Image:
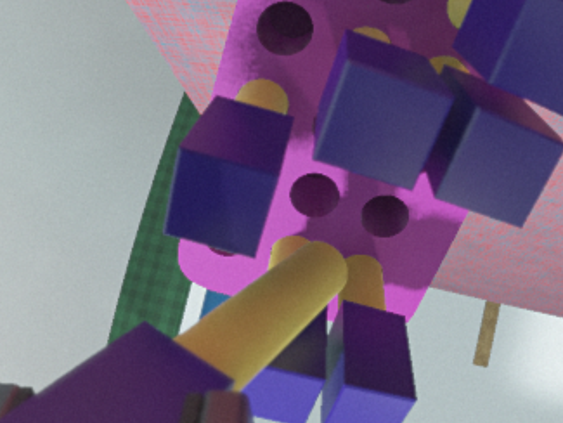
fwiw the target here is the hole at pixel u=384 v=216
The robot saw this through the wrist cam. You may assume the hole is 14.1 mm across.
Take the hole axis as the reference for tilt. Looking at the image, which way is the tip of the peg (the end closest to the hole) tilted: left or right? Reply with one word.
right
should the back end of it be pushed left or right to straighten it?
right
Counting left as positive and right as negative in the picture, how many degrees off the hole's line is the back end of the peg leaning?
22°
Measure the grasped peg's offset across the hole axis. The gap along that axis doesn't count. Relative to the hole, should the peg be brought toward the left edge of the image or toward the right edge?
It should be brought toward the right edge.
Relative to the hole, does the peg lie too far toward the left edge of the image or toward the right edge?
It lies too far toward the left edge.
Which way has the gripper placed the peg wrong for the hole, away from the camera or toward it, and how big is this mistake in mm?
Toward the camera, 4.3 mm.
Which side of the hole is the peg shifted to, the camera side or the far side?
The camera side, 4.3 mm.
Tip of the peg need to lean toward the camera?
Yes
